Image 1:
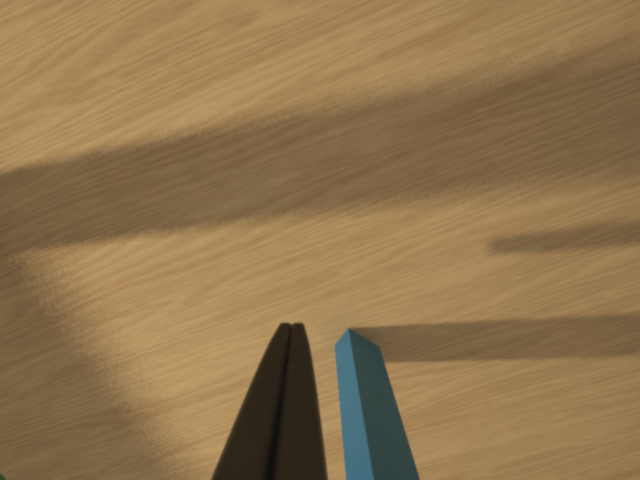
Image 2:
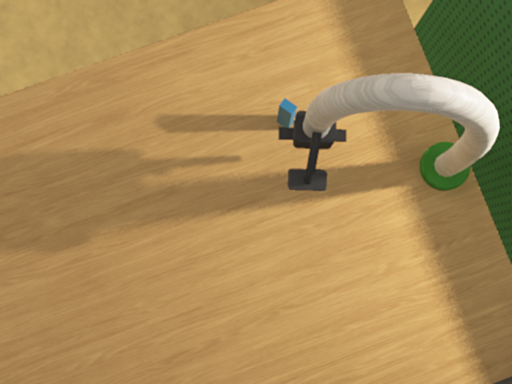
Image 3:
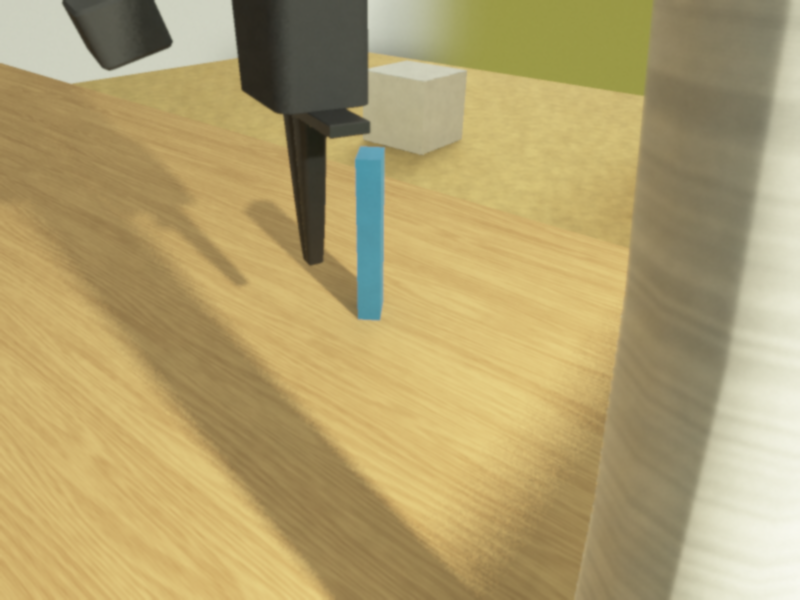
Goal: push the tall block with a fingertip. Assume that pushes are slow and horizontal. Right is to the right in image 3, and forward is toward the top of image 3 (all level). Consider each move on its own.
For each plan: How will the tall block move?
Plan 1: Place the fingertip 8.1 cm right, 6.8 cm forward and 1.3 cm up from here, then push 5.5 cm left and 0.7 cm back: It starts to tip over.
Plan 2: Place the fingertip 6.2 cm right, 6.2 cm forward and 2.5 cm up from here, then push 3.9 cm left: It starts to tip over.
